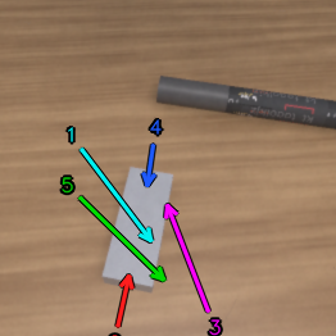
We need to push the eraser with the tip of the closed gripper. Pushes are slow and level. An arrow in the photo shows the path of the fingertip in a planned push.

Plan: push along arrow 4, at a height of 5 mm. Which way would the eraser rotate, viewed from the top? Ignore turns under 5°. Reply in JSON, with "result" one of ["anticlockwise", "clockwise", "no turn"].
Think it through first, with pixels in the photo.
The push goes from (153, 145) to (147, 184).
In the photo, it goes mostly down.
The center of mass is at (140, 226).
The push's line passes through the center of mass.
Pushing down, through the center of mass, slides it with almost no turn.
Answer: {"result": "no turn"}
